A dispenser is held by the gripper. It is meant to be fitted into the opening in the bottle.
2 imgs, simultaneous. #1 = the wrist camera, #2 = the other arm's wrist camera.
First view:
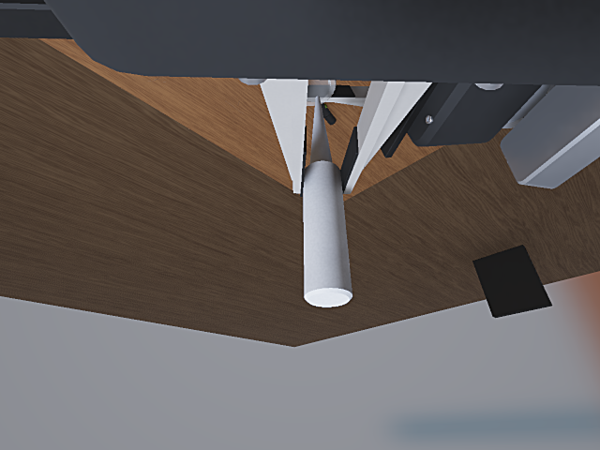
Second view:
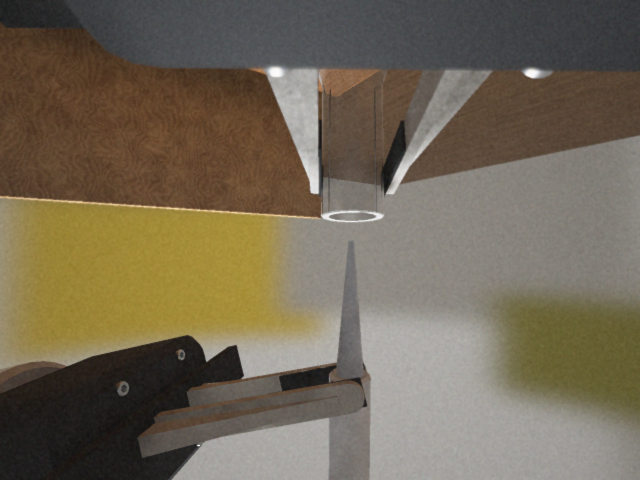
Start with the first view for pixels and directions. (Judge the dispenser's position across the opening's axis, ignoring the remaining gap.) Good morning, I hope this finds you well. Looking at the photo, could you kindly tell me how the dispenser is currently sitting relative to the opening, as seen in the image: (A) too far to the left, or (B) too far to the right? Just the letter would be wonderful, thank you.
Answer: B

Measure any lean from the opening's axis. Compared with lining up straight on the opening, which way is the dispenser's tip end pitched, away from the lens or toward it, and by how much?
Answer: Away from the lens, 3°

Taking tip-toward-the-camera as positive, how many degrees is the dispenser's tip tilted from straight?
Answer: -3 degrees

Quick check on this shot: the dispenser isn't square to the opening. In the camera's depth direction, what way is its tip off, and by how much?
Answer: Away from the camera, 3°

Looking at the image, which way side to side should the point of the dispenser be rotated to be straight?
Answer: Left

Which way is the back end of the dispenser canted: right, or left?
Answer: It's canted left.

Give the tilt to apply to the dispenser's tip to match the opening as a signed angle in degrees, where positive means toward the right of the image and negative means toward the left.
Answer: -6°
